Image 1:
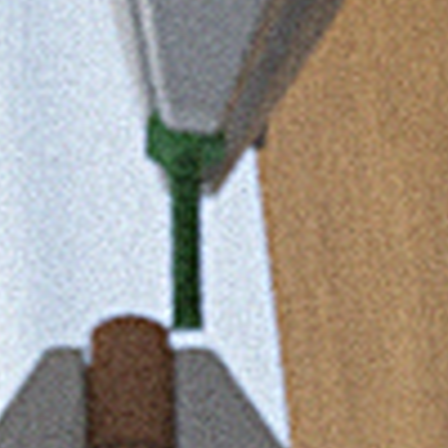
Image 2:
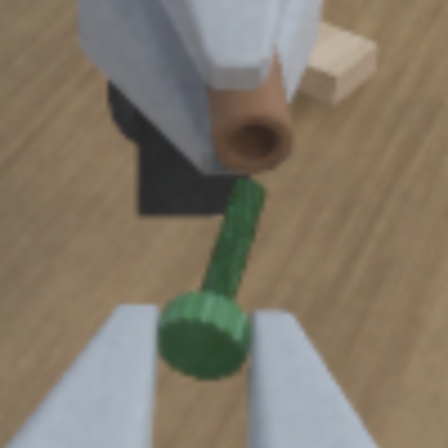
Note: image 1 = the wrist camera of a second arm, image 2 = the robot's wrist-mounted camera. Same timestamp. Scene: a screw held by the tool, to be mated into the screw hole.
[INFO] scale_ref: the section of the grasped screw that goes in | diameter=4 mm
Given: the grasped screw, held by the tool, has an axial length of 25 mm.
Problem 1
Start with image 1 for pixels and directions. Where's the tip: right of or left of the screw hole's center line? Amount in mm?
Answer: Right, 6.2 mm

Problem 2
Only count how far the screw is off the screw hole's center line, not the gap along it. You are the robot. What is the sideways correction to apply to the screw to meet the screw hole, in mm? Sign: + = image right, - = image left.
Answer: -6.2 mm

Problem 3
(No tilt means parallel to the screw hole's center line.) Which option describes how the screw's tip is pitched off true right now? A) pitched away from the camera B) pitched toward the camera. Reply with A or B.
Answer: A
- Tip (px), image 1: (187, 329)
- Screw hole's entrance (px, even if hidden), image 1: (130, 335)
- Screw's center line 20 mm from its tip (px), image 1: (184, 160)
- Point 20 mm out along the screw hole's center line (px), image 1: (130, 194)
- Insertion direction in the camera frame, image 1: [0.00, 0.75, -0.66]
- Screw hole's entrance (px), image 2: (253, 145)
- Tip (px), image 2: (250, 190)
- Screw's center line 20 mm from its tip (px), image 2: (210, 317)
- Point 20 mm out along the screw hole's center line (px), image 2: (271, 275)
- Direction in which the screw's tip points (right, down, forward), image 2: [0.25, -0.63, 0.74]
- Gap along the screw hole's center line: 0.7 mm
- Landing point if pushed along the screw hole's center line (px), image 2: (250, 186)
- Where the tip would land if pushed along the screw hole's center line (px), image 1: (187, 334)
